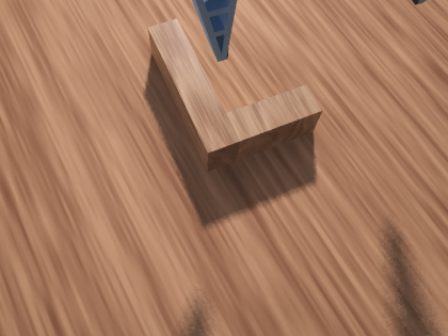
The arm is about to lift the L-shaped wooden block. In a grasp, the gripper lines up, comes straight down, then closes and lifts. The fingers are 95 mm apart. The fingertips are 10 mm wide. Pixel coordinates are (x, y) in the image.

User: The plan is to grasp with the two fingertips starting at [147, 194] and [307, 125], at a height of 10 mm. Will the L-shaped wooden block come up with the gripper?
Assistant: No.
